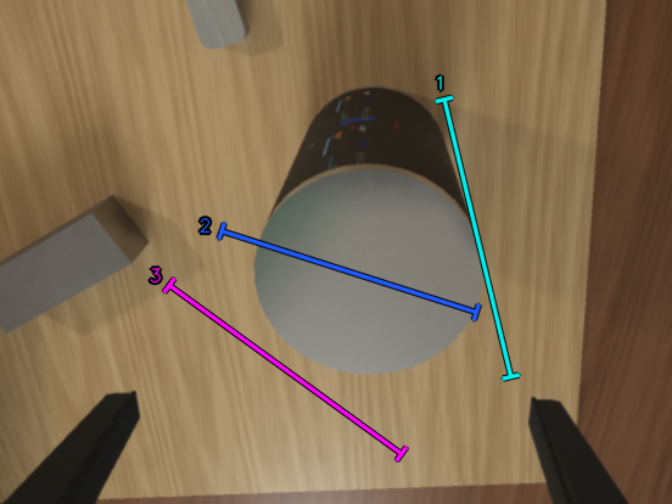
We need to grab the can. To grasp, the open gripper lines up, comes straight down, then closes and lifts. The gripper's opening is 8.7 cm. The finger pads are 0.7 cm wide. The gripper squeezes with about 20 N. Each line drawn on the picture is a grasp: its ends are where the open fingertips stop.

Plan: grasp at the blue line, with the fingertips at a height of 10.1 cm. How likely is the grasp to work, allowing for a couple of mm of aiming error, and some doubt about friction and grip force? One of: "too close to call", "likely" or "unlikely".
likely
